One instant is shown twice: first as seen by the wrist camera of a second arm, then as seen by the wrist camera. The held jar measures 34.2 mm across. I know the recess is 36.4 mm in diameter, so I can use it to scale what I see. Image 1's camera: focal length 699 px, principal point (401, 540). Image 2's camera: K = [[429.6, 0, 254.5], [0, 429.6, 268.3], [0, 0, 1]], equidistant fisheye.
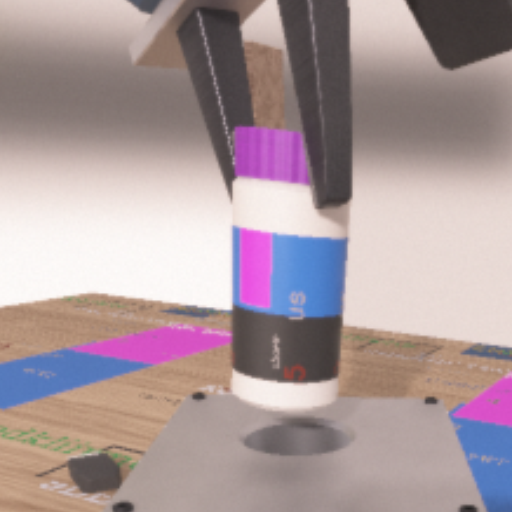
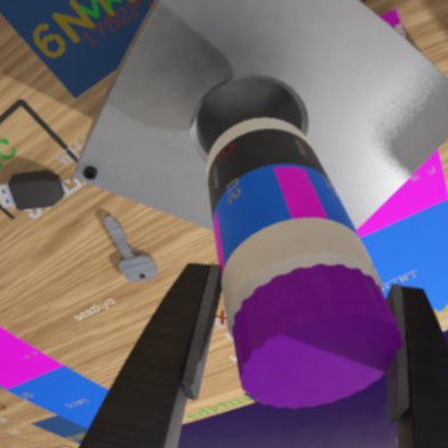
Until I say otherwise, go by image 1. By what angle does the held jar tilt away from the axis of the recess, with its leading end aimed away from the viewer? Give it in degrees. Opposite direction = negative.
0
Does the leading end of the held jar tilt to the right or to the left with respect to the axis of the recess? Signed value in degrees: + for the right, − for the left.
-4
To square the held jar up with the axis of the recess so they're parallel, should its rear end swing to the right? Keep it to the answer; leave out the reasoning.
no
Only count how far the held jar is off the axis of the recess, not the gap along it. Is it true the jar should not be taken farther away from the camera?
No
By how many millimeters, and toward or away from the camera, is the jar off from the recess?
4 mm toward the camera.
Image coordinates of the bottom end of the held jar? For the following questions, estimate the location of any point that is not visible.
(285, 397)
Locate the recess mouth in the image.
(297, 434)
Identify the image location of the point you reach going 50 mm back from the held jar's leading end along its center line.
(290, 233)
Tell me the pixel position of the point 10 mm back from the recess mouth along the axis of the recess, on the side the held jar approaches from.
(296, 406)
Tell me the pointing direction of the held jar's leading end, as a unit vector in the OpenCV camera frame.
[-0.11, 0.89, 0.45]
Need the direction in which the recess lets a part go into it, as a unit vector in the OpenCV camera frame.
[-0.04, 0.88, 0.46]
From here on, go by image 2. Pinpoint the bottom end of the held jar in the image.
(259, 163)
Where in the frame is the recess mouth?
(250, 128)
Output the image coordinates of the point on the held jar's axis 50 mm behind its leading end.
(294, 274)
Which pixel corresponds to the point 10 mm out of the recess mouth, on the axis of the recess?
(253, 144)
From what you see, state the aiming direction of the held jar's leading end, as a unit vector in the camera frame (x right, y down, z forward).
[-0.15, -0.69, 0.71]
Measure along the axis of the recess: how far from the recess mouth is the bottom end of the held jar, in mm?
14 mm
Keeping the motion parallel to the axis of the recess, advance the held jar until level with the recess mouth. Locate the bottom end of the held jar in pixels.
(254, 141)
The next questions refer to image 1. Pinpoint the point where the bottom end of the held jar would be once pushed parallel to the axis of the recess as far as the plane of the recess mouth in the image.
(286, 438)
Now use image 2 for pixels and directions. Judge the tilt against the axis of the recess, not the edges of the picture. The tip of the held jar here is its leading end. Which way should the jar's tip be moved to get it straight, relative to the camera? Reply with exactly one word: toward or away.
toward
